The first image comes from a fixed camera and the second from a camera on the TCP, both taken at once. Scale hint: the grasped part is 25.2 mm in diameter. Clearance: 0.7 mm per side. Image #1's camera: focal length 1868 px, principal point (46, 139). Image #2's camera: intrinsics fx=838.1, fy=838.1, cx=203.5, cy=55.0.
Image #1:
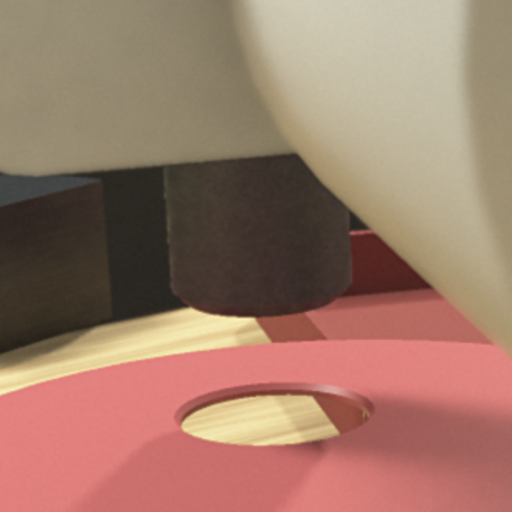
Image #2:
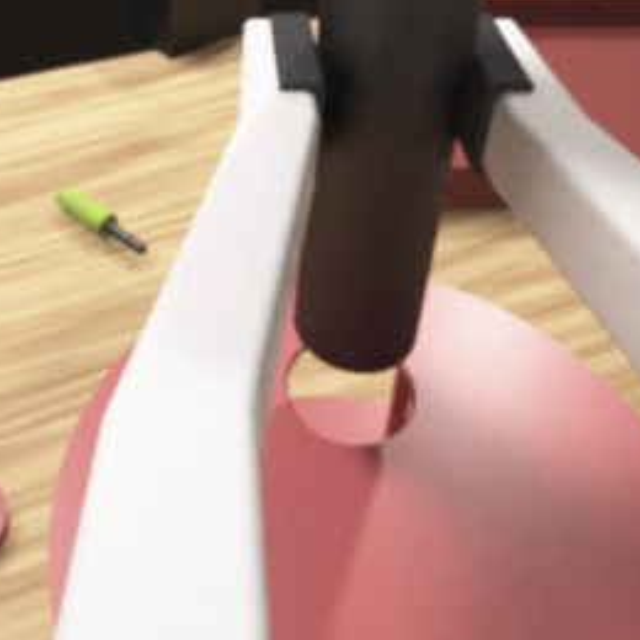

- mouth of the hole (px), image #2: (349, 386)
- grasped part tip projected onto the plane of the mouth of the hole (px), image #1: (269, 409)
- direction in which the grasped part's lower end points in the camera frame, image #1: [0.08, 0.98, 0.16]
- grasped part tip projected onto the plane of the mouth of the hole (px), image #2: (346, 381)
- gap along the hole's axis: 0.0164 m
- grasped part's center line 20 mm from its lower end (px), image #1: (253, 157)
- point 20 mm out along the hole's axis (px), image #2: (358, 321)
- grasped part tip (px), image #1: (262, 297)
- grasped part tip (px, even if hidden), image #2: (353, 329)
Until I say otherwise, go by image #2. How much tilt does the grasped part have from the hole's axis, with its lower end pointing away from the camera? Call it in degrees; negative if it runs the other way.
0
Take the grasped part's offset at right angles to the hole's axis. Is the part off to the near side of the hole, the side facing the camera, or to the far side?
far
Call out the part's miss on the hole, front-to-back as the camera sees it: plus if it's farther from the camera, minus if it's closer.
+1.1 mm
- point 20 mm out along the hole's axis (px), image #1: (264, 274)
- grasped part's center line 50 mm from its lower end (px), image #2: (381, 134)
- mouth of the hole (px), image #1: (273, 412)
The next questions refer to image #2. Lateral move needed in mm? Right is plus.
0.7 mm
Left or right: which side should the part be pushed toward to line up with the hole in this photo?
right
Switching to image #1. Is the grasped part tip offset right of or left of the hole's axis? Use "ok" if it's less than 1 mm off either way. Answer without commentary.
ok
